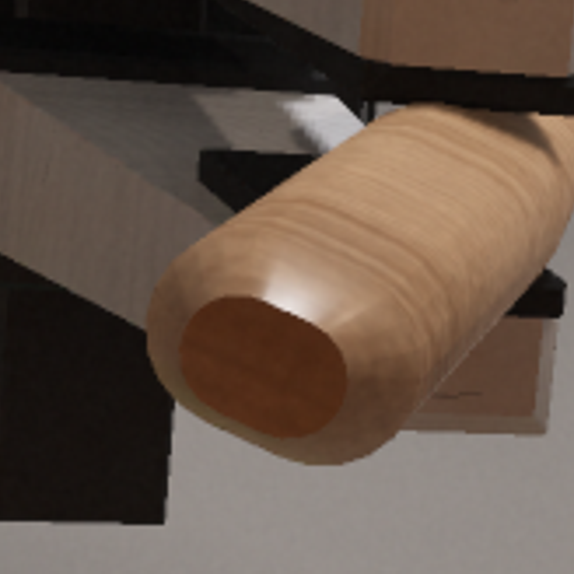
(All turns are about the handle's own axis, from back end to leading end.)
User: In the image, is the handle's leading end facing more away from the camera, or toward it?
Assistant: toward
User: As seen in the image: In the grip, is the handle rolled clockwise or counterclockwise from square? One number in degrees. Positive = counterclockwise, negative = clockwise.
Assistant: -19
